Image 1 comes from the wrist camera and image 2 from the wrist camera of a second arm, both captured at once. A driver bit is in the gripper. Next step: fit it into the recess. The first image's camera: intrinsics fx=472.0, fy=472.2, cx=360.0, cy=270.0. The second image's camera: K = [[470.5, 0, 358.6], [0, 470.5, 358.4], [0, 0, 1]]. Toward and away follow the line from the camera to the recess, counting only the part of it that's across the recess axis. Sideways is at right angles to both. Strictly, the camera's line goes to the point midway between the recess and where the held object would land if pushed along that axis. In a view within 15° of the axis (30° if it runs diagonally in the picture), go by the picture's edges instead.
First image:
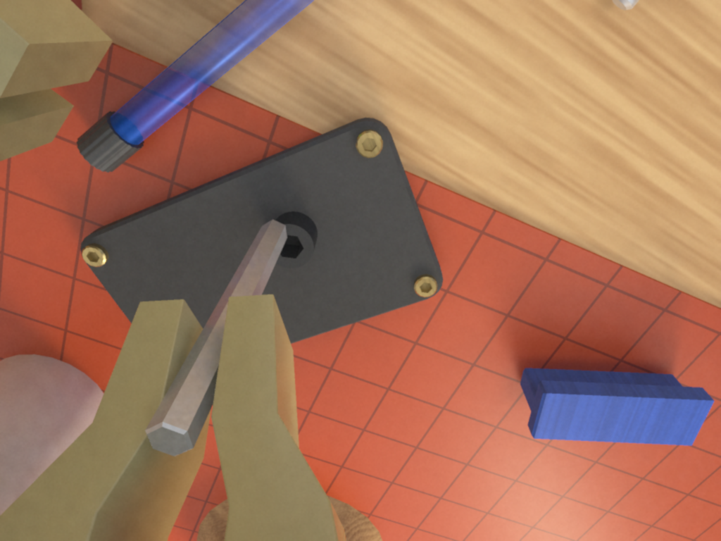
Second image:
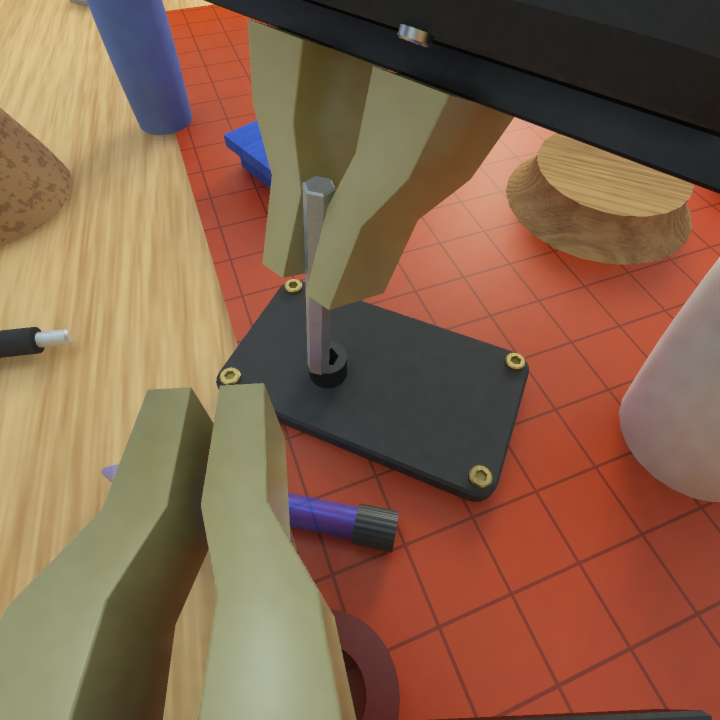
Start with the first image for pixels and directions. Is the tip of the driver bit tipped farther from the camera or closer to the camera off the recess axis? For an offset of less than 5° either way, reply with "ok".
ok
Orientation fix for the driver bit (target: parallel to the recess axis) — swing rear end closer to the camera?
Yes
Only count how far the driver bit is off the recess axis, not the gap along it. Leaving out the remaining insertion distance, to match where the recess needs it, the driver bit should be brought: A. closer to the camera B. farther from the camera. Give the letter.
B
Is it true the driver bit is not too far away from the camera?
Yes
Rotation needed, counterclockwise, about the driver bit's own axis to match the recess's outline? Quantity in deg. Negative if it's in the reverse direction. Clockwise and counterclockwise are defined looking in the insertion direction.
19
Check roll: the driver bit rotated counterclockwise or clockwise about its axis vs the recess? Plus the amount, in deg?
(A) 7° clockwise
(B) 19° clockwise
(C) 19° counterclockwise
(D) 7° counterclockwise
B
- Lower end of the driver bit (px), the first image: [275, 231]
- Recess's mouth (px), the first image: [289, 246]
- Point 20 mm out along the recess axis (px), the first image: [275, 284]
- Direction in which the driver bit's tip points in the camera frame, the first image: [0.07, -0.51, 0.86]
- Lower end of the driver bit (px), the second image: [318, 366]
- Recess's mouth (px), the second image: [327, 356]
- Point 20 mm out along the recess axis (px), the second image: [323, 316]
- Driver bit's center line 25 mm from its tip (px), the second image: [318, 312]
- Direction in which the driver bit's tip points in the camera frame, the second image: [-0.07, 0.57, 0.82]
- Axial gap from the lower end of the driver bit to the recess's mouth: 3.3 mm
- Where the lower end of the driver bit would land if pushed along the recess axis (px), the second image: [318, 372]
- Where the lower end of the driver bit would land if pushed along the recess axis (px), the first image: [277, 225]
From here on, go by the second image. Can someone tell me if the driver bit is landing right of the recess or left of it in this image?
It's landing left of it.
